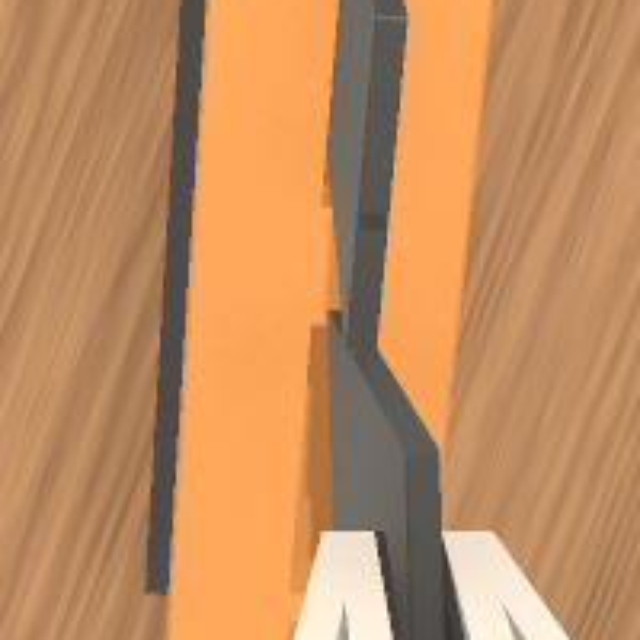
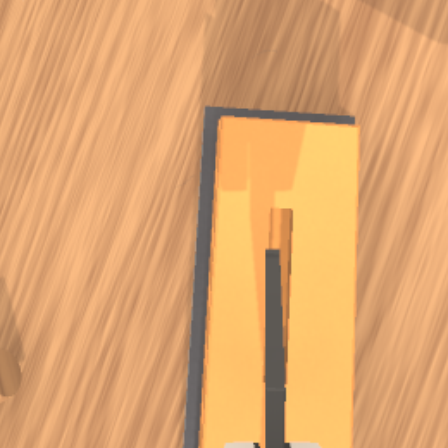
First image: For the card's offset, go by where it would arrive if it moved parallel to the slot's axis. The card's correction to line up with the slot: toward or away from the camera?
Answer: Away

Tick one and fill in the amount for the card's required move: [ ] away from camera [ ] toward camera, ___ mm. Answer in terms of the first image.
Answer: Away from camera, 3.5 mm

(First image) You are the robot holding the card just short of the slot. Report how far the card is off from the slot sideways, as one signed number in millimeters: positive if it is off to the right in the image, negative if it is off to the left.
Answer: +1.7 mm

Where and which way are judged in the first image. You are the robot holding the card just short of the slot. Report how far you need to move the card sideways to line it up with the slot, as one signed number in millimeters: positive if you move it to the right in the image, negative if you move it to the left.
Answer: -1.7 mm

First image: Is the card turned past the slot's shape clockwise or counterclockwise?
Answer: counterclockwise

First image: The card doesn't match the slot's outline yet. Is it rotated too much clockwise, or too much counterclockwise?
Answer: It's rotated too much counterclockwise.

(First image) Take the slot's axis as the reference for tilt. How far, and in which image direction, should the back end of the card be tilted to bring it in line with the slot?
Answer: 6.9° to the left

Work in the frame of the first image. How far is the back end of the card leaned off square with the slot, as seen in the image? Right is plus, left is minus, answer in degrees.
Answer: 6.9°

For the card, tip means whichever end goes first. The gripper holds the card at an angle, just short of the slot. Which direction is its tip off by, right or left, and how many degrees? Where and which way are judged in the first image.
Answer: Left, 6.9 degrees

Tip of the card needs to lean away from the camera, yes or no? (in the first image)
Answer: No
